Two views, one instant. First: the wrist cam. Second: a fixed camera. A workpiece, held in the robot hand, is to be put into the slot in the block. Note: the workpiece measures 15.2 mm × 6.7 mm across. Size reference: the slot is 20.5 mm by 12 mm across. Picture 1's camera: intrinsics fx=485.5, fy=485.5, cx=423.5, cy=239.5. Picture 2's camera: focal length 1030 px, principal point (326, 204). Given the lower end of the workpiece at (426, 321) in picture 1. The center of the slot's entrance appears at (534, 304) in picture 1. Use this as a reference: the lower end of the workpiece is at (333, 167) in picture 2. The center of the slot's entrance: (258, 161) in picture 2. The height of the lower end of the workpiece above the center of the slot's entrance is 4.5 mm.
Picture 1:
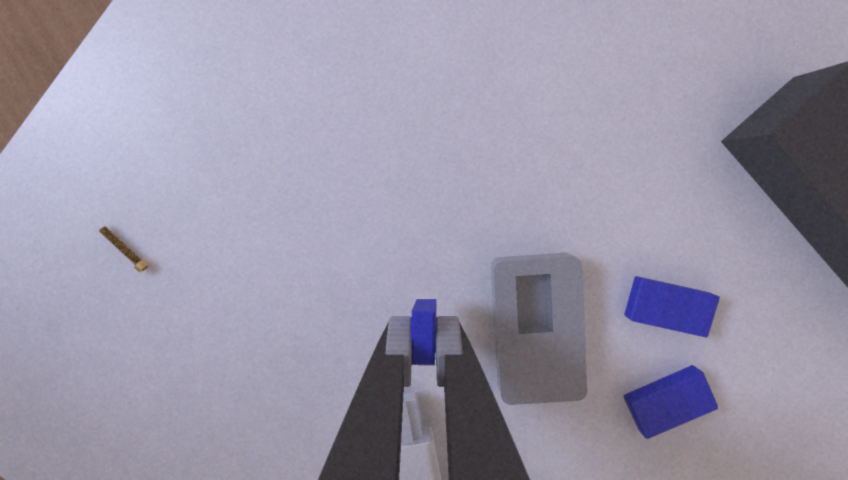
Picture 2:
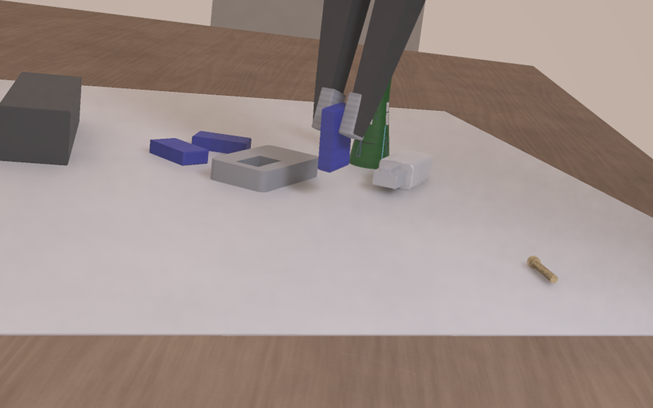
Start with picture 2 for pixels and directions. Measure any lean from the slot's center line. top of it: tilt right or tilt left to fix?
right
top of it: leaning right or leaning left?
left
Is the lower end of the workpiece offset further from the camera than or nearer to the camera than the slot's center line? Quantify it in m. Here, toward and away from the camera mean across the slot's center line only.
Nearer, 0.0162 m
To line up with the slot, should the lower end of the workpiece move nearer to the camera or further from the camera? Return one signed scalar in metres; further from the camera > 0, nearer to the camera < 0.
+0.0162
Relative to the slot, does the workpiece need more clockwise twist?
No.
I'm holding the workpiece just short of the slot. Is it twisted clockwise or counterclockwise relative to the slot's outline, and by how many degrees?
Clockwise, 4 degrees.
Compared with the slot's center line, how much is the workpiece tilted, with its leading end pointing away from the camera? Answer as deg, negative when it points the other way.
+6
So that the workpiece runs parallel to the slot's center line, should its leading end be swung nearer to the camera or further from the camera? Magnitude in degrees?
Nearer, 6 deg
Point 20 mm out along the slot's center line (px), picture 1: (547, 320)
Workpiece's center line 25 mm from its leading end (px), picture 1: (423, 336)
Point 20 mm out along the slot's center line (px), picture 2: (263, 118)
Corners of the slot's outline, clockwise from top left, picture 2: (235, 161), (259, 155), (281, 160), (257, 166)
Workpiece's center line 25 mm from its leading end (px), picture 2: (337, 113)
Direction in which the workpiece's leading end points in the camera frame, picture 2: [-0.07, 0.93, 0.35]
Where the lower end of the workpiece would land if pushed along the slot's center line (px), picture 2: (332, 177)
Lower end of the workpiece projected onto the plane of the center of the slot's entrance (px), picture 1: (426, 317)
